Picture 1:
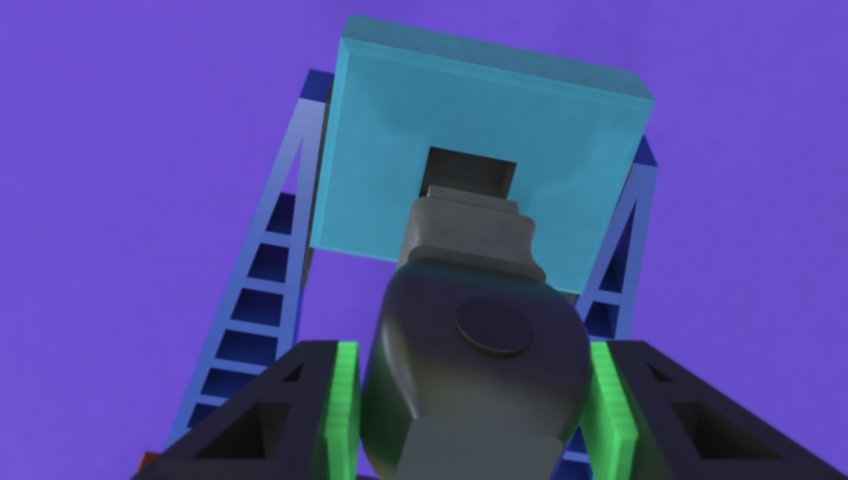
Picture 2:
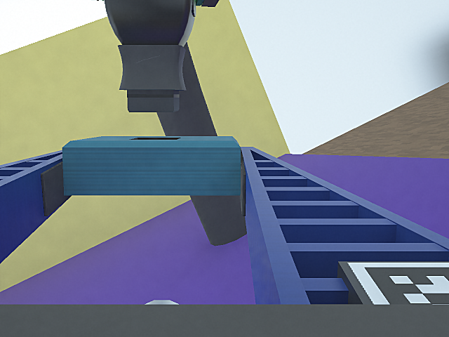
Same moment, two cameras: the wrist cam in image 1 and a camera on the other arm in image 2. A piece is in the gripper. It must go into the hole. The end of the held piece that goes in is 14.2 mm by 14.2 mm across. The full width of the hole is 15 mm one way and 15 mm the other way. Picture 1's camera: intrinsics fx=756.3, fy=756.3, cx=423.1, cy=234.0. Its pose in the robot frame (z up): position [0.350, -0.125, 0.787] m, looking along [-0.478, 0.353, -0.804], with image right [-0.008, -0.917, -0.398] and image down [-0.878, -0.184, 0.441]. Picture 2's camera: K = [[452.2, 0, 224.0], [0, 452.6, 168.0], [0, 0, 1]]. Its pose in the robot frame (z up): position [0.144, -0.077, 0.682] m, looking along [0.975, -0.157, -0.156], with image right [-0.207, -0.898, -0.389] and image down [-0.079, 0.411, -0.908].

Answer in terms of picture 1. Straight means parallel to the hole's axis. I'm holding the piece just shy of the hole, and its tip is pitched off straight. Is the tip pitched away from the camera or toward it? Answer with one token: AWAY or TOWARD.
TOWARD
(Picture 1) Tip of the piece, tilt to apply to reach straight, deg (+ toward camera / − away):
-2°
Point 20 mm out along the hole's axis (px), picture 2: [155, 76]
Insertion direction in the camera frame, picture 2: [0.00, 0.99, 0.11]
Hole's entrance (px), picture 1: [463, 193]
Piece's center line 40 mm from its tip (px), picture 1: [472, 407]
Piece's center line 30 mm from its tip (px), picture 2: [152, 14]
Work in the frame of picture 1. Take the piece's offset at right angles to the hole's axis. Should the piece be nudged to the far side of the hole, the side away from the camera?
No
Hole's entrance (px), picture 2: [156, 138]
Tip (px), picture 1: [462, 228]
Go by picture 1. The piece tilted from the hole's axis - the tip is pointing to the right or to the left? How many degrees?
Right, 1°
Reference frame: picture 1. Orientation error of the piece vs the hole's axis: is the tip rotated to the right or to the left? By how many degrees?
Right, 1°
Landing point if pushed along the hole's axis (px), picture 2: [155, 138]
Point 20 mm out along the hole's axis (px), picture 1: [469, 254]
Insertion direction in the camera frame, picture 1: [0.01, -0.50, 0.86]
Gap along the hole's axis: 8.8 mm
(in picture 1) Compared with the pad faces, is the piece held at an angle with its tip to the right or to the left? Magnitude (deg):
Right, 1°
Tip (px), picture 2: [154, 111]
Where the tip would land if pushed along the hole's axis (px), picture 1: [460, 203]
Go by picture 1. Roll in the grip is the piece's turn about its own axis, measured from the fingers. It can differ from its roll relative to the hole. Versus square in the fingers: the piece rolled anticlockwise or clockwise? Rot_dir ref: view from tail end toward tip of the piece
Clockwise
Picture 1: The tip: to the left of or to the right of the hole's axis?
Left
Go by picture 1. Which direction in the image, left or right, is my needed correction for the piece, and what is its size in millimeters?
Right, 0.7 mm
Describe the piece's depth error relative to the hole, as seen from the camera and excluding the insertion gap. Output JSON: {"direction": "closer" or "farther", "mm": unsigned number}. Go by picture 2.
{"direction": "closer", "mm": 1.9}
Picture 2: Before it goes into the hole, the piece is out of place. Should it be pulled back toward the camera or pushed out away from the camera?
Pushed out
